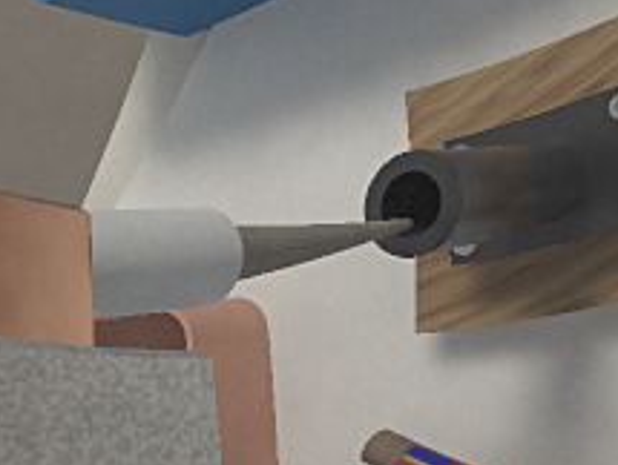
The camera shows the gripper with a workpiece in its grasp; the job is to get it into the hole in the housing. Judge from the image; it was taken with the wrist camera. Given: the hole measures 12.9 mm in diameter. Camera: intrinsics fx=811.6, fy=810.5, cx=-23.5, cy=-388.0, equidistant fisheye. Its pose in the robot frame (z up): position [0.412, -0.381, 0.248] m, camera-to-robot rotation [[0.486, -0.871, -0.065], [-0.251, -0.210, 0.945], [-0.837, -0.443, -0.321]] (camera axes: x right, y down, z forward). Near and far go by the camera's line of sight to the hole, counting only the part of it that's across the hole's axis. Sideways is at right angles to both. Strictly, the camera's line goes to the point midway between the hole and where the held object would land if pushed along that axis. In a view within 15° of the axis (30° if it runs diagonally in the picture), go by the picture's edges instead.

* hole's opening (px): (410, 204)
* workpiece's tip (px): (408, 223)
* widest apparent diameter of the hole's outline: 68 px
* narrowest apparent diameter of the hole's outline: 58 px
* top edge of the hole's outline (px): (410, 171)
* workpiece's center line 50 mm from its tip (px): (212, 255)
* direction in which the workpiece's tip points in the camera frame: [0.87, 0.38, 0.32]
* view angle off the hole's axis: 29.8°
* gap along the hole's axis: 0.2 mm
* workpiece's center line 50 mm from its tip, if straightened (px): (225, 239)
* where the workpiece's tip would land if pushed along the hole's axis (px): (408, 223)
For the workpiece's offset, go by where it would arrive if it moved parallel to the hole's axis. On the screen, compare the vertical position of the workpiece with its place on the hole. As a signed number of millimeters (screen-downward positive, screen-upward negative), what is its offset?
+3.8 mm
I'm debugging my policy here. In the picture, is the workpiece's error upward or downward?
Downward
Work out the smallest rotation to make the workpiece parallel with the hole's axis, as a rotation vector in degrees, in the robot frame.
[0, 4, 0]
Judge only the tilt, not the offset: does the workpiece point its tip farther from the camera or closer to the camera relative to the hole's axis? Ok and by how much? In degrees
closer, 2.7°
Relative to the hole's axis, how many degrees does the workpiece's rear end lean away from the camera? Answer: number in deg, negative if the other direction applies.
2.7
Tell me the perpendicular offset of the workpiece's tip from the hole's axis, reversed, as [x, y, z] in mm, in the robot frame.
[2.8, 2.6, 0.0]
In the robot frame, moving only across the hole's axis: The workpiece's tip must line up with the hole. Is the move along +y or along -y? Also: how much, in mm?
+y, 2.6 mm
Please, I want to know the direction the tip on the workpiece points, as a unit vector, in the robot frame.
[0.07, 0.01, -1.00]
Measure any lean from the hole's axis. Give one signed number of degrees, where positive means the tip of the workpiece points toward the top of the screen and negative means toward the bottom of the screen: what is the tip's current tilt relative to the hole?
2.8
